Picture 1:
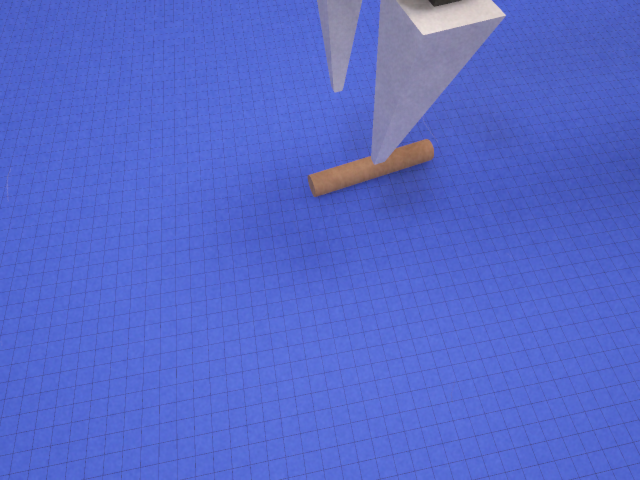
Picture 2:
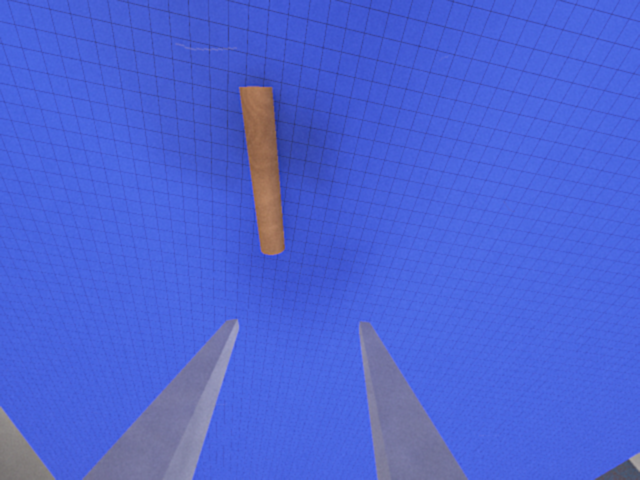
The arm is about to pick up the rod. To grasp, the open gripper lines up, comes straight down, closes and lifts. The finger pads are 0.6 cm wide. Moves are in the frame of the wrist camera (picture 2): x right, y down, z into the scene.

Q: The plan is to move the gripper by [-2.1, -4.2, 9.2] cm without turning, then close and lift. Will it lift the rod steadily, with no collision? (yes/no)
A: yes

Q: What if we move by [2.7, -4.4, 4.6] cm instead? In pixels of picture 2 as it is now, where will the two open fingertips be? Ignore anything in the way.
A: [303, 231] and [391, 232]

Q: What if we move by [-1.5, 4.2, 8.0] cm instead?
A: [251, 344] and [324, 345]
